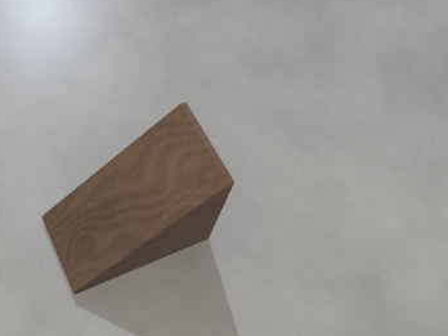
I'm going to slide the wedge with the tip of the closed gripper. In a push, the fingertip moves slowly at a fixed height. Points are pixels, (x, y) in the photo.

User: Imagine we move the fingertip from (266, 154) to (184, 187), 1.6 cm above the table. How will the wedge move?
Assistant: It slides along with almost no turn.
